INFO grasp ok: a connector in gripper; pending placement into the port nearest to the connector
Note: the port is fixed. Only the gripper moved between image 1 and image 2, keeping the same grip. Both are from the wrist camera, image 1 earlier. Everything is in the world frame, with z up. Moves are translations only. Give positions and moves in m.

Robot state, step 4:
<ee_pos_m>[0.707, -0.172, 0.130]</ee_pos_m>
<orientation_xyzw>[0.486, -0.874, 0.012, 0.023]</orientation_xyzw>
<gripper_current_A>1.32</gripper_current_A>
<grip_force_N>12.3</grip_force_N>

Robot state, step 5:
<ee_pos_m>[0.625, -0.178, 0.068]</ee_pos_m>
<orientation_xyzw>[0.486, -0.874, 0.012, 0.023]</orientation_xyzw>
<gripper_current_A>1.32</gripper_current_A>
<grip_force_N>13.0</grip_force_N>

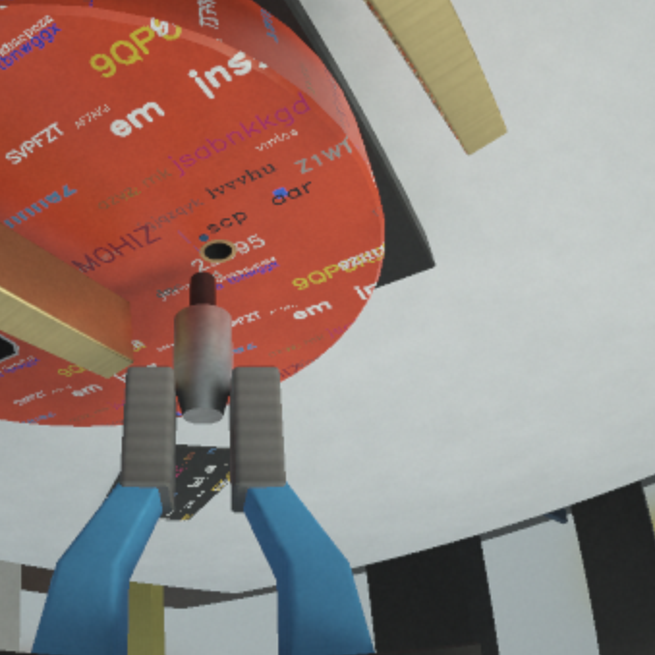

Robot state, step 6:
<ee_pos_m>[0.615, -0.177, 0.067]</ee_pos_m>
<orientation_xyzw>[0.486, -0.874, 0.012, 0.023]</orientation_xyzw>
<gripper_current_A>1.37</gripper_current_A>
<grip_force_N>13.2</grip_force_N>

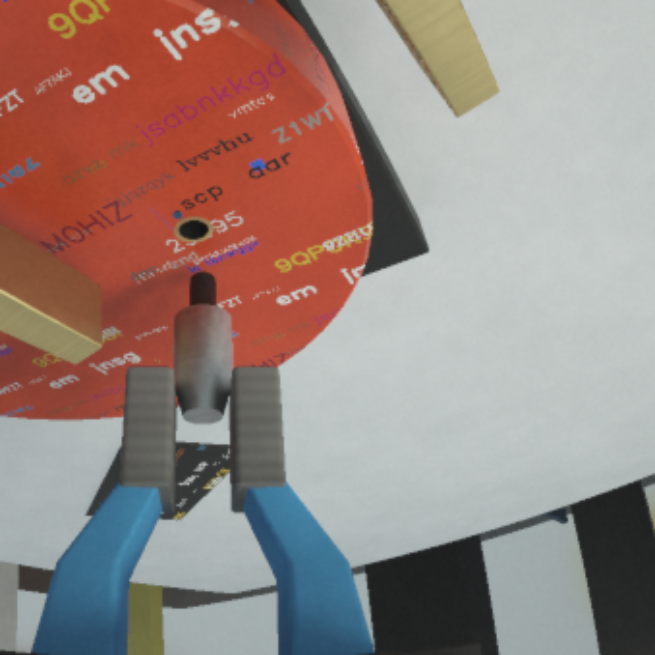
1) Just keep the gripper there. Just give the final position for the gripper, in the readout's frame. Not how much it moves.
[0.615, -0.177, 0.067]
